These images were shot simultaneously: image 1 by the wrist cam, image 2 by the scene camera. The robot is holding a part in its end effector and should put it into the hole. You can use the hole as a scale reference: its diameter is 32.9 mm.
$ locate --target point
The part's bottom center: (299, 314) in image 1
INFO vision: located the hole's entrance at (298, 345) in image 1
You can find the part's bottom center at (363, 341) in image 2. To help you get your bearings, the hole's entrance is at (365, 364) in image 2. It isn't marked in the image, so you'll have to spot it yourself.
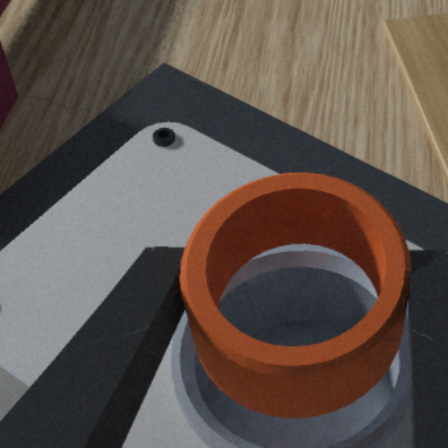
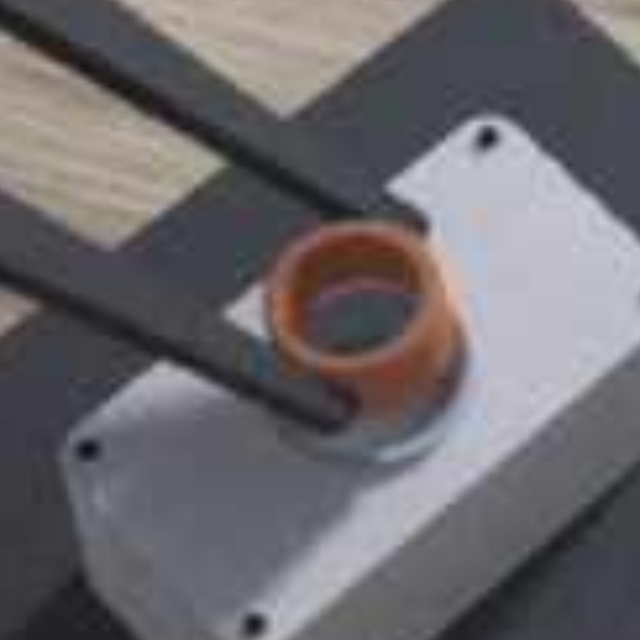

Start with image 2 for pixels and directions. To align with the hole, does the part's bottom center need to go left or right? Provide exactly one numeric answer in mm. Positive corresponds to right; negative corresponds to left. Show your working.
Bottom at (363, 341), hole at (365, 364)
Gap along the axis ≈ 8.8 mm
Pushed straight in, it lands at (366, 365)
Its miss has a component of 0.4 px right
Scale that way ≈ 5.62 px/mm
Offset = 0.4 / 5.62 = 0.1 mm
Final answer: -0.1
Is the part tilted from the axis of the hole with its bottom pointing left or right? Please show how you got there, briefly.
Bottom at (363, 341)
10 mm back along its center line: (356, 311)
If it were straight, that would be at (361, 313)
The difference has a component of 4.8 px left
At about 5.75 px/mm, that's 4.8 / 5.75 = 0.8 mm
Its top leans asin(0.8 / 10) = 5° that way, so its bottom points right
Final answer: right
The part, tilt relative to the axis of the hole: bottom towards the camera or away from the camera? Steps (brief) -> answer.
Bottom at (363, 341)
10 mm back along its center line: (356, 311)
If it were straight, that would be at (361, 313)
The difference has a component of 2.3 px away from the camera
At about 5.02 px/mm, that's 2.3 / 5.02 = 0.5 mm
Its top leans asin(0.5 / 10) = 3° that way, so its bottom points towards the camera
Final answer: towards
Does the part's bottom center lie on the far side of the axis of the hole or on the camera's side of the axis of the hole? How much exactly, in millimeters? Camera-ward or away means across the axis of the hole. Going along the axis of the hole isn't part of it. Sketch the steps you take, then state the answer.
Image 2: bottom at (363, 341), hole at (365, 364)
Image 1: bottom at (299, 314), hole at (298, 345)
Let g be the gap along the axis, d the offset away from image 2's camera, and s the offset to the right in image 2
s ≈ 0.1 mm
In image 2 it looks 4.0 mm out along the axis: 0.48 g + 0.88 d = 4.0
In image 1 it looks 4.5 mm out along the axis: 0.5 g - 0.27 d + 0.82 s = 4.5
Solving: g = 8.7 mm, d = -0.2 mm
Final answer: camera's side, 0.2 mm
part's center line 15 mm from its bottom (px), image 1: (296, 264)
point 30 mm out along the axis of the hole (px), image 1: (297, 229)
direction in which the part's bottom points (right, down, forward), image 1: [-0.05, 0.63, 0.77]
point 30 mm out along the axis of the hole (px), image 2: (357, 279)
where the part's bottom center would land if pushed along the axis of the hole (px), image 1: (299, 344)
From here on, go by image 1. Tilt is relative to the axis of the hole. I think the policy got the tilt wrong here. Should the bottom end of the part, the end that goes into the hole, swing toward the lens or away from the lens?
toward
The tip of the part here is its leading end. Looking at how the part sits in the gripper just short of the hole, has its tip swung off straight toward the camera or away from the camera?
Its tip has swung 5° away from the camera.
